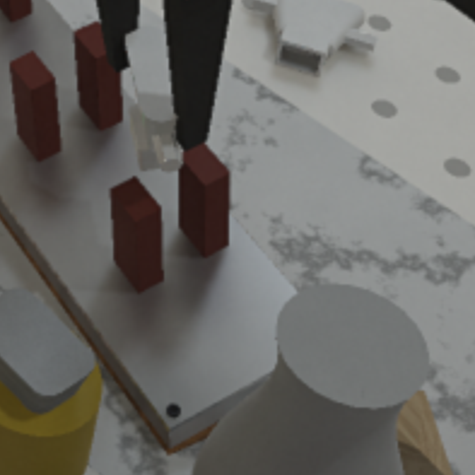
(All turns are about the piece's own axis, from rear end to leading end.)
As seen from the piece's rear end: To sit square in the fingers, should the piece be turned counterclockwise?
Yes
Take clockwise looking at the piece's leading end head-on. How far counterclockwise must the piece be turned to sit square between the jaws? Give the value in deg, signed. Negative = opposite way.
-23
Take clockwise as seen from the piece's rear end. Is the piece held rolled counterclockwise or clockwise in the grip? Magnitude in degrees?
Clockwise, 23°
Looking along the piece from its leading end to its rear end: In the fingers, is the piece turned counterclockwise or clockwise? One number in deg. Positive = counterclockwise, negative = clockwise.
23
